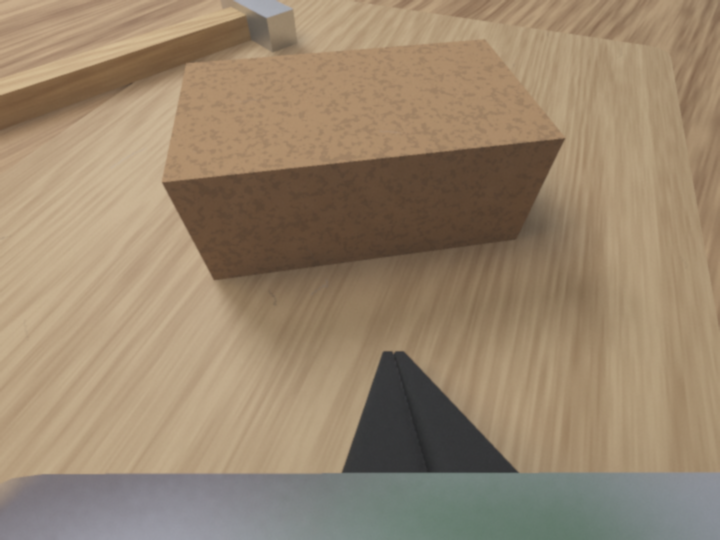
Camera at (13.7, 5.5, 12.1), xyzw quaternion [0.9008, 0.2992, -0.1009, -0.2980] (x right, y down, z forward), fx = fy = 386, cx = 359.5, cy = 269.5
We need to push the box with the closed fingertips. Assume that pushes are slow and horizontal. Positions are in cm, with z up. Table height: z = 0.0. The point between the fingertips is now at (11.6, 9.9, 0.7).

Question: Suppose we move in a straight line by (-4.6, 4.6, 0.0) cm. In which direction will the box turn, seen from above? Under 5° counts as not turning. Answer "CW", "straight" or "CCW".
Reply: straight

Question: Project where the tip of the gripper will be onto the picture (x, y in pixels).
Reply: (362, 216)

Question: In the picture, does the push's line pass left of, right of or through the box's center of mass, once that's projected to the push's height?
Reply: Through it

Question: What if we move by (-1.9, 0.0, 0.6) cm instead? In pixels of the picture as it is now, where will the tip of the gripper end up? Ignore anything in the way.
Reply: (345, 325)
